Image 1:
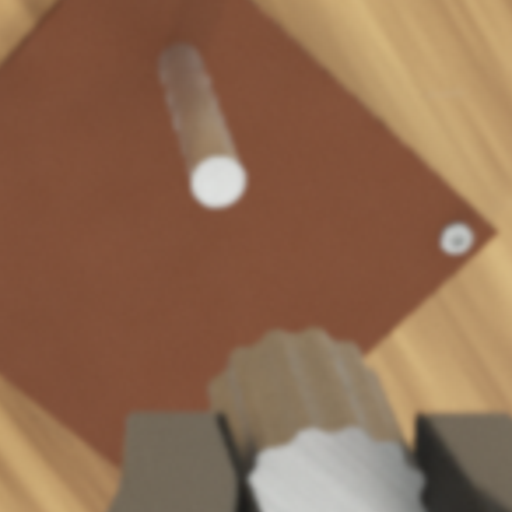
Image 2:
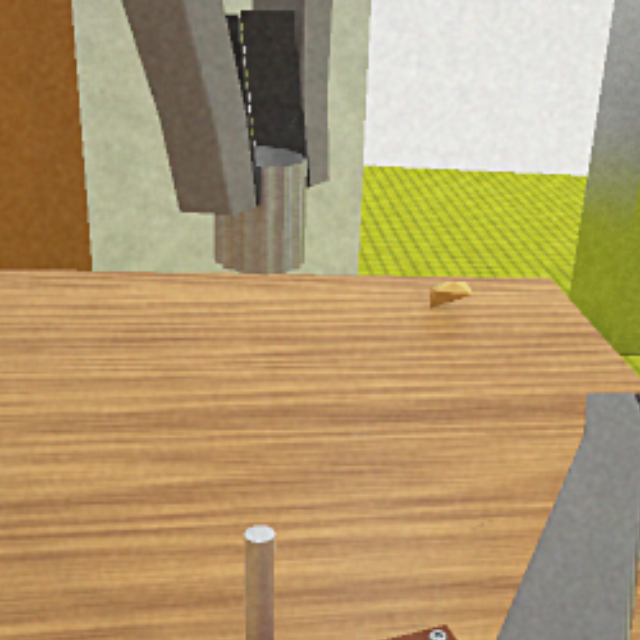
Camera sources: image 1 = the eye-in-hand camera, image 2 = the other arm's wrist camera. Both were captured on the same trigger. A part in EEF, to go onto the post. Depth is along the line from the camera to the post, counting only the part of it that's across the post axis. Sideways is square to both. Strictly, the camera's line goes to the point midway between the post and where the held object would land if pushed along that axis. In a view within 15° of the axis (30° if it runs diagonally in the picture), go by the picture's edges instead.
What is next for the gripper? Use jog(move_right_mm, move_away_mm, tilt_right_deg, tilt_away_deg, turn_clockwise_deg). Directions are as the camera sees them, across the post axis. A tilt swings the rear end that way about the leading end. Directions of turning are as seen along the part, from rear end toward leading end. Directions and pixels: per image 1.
jog(0.1, 0.1, 0, 0, 0)

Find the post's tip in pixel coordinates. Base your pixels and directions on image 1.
(218, 181)

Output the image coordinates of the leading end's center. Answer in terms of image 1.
(292, 407)

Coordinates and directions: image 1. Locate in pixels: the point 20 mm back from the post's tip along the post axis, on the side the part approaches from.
(236, 235)

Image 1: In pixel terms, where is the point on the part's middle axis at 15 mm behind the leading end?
(316, 477)

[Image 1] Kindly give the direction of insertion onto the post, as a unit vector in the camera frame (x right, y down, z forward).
[0.01, -0.48, 0.88]

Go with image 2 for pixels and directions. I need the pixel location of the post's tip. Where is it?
(259, 533)

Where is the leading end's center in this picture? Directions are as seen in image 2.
(259, 260)

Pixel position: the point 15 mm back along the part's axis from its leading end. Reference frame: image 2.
(259, 189)

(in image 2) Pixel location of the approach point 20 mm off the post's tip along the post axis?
(259, 462)

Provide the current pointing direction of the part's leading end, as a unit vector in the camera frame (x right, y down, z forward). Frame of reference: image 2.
[-0.10, 0.89, 0.45]

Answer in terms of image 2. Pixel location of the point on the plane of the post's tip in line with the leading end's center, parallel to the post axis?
(259, 533)

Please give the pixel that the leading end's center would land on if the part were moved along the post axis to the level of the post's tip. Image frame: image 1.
(217, 181)
